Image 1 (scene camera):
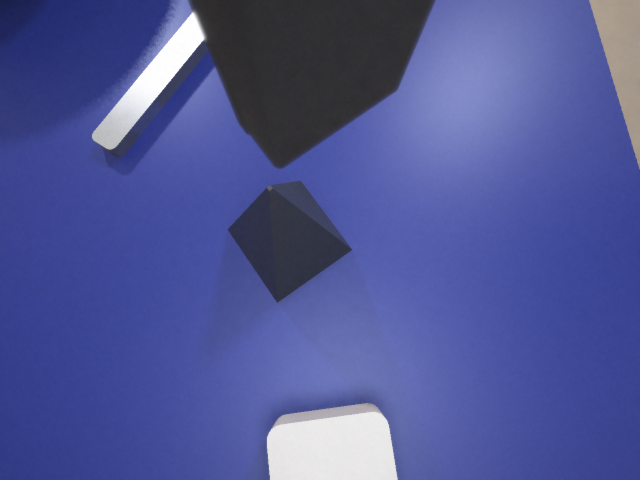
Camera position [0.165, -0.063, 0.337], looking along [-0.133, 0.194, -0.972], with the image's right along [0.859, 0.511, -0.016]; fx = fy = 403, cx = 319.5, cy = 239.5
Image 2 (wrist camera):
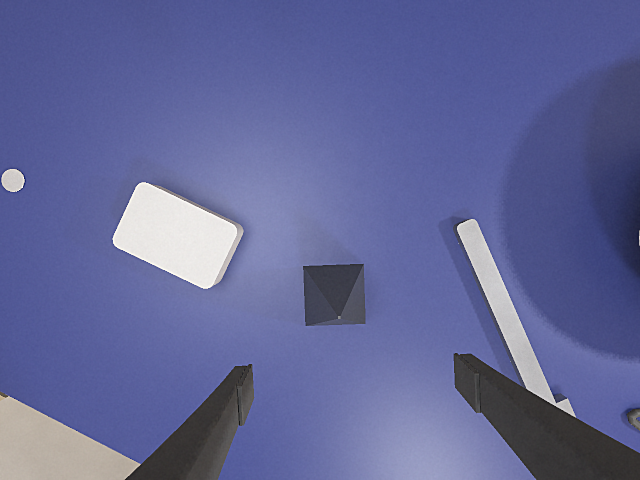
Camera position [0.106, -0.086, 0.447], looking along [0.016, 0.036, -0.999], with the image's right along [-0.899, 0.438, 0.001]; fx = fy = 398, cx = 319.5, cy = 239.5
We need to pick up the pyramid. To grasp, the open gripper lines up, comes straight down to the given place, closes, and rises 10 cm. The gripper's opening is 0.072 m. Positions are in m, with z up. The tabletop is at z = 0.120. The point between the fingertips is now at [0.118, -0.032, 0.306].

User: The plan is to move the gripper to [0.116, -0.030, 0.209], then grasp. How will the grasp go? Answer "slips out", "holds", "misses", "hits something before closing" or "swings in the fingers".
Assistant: misses

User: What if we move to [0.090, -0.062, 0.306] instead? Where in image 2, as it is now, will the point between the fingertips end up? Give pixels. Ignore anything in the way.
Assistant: [388, 265]

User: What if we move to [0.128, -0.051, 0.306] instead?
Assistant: [305, 341]

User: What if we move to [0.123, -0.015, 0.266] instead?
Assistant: [353, 380]

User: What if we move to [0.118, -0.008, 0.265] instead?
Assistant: [368, 388]
